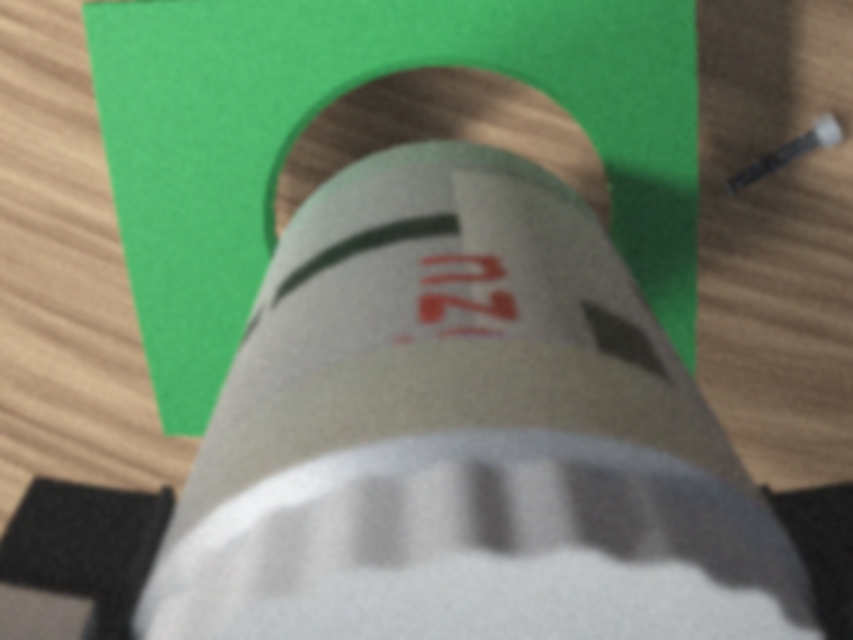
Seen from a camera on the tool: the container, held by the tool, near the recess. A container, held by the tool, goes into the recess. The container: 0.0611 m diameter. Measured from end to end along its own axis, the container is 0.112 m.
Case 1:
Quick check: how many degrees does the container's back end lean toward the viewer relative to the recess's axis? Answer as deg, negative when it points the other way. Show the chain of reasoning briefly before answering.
If it were straight, the container would be seen about 30° from end-on
It's seen about 23° from end-on
Its back end leans 30 - 23 = 7° toward the viewer, so its leading end points away from the viewer
Final answer: 7
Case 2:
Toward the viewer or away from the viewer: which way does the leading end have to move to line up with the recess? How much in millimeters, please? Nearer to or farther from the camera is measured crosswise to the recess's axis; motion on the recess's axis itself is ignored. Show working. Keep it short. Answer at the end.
Leading end at [443, 304], recess at [442, 227]
Gap along the axis ≈ 18.2 mm
Pushed straight in, it lands at [445, 257]
Its miss has a component of 29.1 px away from the viewer
Scale that way ≈ 4.62 px/mm
Offset = 29.1 / 4.62 = 6.3 mm
Final answer: Toward, 6.3 mm
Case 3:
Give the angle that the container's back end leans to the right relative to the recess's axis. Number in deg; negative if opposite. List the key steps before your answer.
Leading end at [443, 304]
50 mm back along its center line: [456, 448]
If it were straight, that would be at [438, 487]
The difference has a component of 16.4 px to the right
At about 7.77 px/mm, that's 16.4 / 7.77 = 2.1 mm
Its back end leans asin(2.1 / 50) = 2° that way, so its leading end points to the left
Final answer: 2
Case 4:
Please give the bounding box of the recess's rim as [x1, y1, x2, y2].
[273, 67, 611, 366]
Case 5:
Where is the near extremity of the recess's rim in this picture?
[446, 67]
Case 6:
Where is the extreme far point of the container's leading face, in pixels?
[439, 441]
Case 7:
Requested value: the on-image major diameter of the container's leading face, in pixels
326 px
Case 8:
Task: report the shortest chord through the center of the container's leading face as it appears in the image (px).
290 px
